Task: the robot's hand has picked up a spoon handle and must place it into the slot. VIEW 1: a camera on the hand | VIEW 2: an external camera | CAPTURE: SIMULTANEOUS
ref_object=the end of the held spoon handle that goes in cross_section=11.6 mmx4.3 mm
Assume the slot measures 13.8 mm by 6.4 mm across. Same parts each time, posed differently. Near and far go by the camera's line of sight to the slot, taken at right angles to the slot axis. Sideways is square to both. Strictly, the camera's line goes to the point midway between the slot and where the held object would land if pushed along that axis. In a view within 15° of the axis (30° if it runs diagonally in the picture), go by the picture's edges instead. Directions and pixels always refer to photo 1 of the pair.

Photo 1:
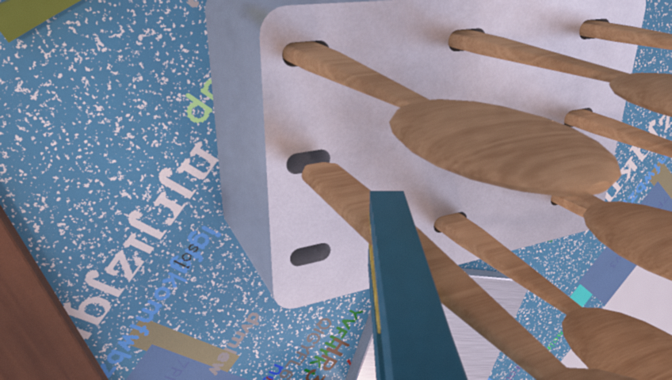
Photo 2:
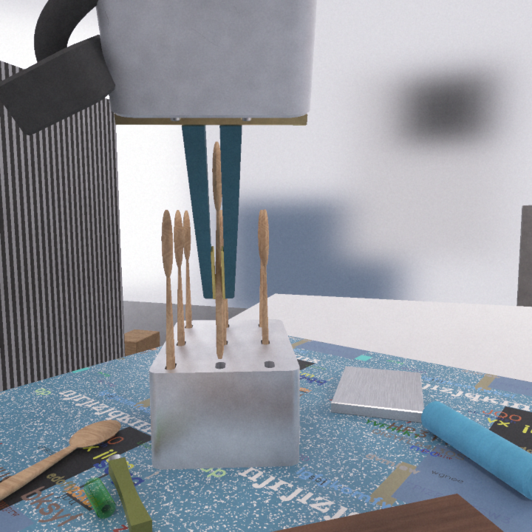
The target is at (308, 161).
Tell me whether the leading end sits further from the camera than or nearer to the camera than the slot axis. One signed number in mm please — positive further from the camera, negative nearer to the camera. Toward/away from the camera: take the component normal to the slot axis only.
0.0
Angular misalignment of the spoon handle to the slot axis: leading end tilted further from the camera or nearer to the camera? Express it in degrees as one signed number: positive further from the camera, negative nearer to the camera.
0
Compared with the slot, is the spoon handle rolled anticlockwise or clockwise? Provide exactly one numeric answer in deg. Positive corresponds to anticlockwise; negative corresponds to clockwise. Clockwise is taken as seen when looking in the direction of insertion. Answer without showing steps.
0

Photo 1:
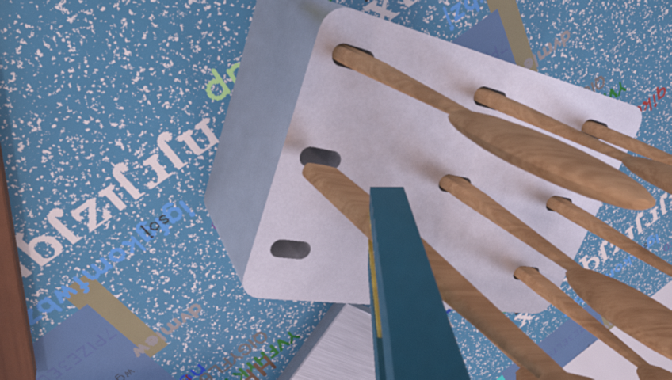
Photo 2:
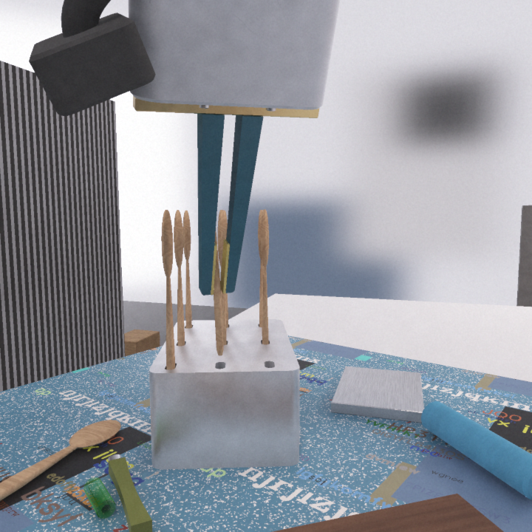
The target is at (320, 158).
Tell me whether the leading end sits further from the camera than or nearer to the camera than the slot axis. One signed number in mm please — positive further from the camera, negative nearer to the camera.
-4.2
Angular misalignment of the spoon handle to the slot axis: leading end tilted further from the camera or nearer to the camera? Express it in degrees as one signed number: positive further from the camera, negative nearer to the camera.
0
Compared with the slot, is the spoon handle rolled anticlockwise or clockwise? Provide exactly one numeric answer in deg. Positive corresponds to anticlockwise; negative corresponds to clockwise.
1

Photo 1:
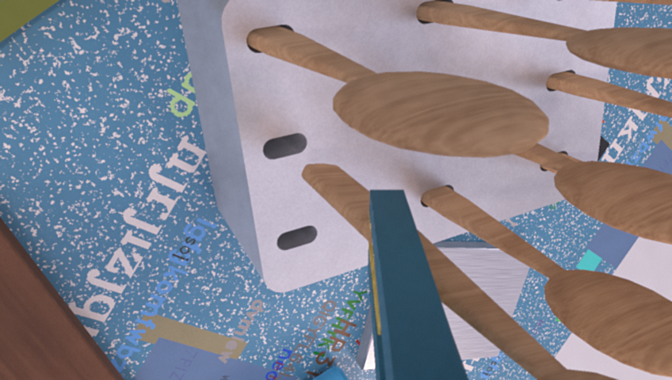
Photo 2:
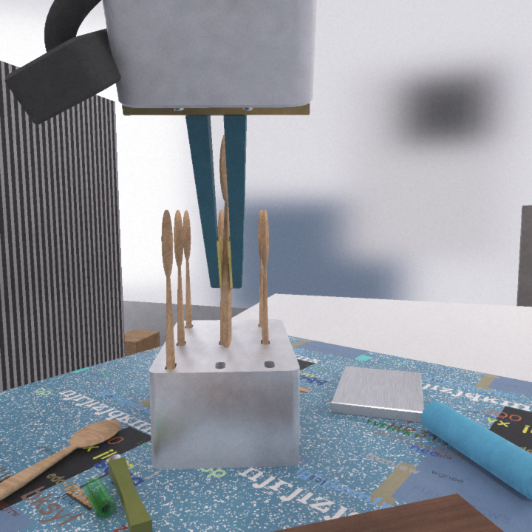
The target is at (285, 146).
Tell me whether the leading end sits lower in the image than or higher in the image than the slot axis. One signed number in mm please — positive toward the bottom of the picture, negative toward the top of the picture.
3.8
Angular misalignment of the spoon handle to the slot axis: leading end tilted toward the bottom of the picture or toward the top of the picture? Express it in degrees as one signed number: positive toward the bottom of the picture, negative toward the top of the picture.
-1
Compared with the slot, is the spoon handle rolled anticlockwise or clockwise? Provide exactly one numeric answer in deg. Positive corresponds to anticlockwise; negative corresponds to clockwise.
-11

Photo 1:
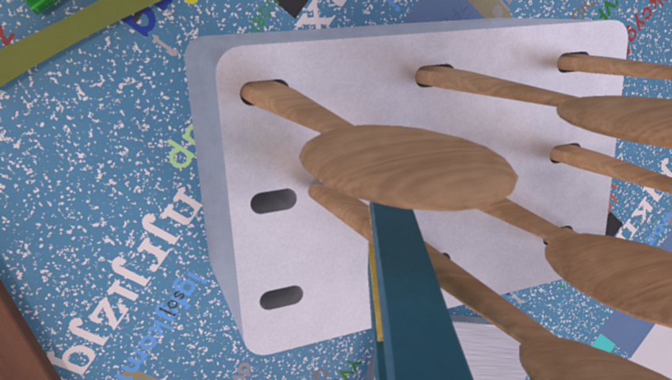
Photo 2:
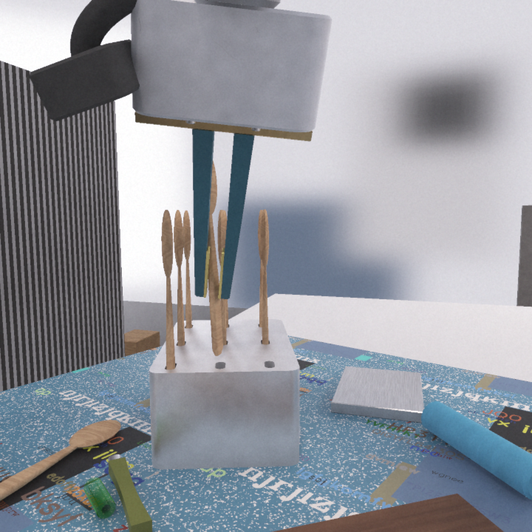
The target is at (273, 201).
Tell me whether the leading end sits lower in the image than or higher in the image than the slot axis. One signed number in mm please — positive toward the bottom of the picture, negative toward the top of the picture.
-2.6
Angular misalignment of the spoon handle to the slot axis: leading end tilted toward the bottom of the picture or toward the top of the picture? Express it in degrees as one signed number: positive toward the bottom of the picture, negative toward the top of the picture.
3
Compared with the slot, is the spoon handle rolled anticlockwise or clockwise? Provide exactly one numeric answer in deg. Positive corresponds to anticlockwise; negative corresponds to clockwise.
-20
